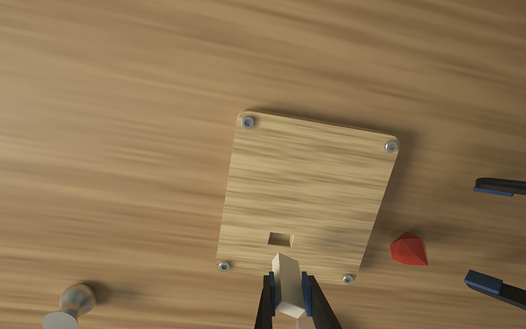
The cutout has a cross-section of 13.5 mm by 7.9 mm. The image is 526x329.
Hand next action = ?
Tilt the held rectangular piece's back end 5 degrees right and 4 degrees closer to the camera, pivoting on its tip. Twist it 19 degrees counterclockwise, as seen from its back end. Shift the held rectangular piece 2.6 mm closer to the camera. Then guide it straight in.

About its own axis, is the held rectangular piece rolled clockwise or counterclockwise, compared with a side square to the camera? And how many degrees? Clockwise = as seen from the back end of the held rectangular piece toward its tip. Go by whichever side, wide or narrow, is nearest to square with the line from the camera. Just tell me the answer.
36 degrees clockwise

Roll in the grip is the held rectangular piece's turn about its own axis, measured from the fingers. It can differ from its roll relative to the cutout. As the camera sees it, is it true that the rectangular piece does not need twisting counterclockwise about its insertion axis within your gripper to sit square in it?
No

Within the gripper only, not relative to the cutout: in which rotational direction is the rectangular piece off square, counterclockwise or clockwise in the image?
Clockwise

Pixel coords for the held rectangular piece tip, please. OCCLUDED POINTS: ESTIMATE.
(285, 260)

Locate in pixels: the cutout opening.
(280, 239)

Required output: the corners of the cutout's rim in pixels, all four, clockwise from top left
(270, 232), (293, 235), (290, 247), (268, 244)

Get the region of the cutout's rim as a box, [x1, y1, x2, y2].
[268, 232, 293, 247]

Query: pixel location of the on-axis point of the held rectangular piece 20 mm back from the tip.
(288, 291)

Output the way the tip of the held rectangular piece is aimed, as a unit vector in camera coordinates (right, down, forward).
[0.00, -0.40, 0.92]

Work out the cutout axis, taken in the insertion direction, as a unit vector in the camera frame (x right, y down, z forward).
[-0.07, -0.32, 0.95]

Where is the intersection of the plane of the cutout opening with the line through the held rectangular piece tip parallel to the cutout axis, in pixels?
(281, 243)

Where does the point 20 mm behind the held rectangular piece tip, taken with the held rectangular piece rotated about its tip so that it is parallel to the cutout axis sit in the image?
(291, 288)
